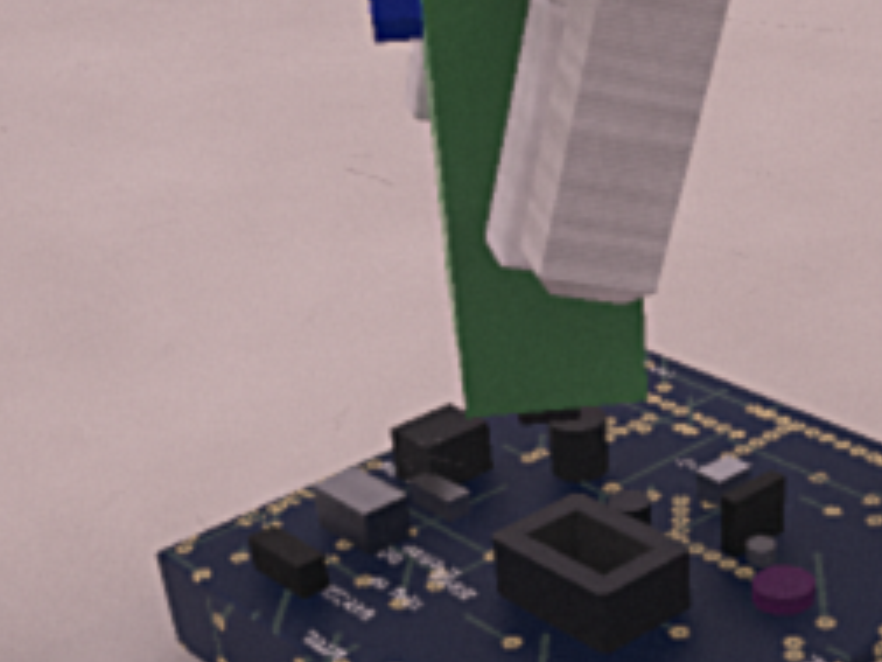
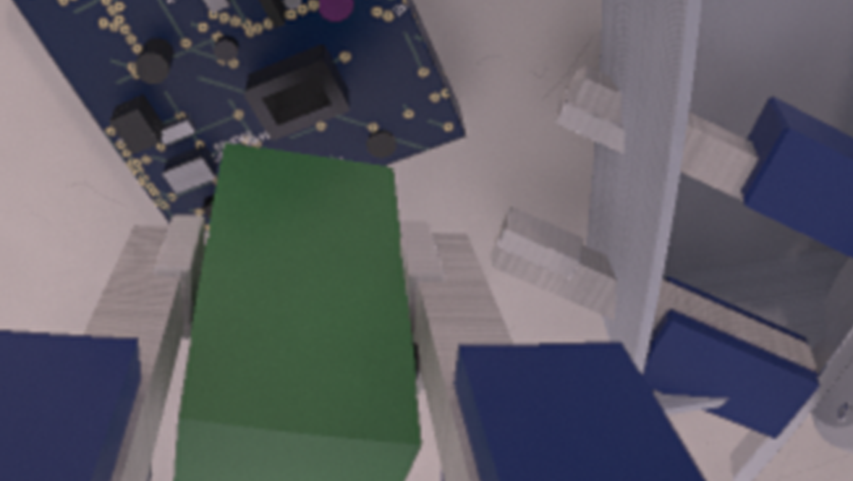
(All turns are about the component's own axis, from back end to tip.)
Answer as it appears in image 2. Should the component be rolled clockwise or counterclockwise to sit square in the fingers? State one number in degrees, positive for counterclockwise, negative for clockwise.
8

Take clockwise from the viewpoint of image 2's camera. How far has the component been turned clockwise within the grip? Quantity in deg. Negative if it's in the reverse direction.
8

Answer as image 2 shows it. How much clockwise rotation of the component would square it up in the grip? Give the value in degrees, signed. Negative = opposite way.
-8
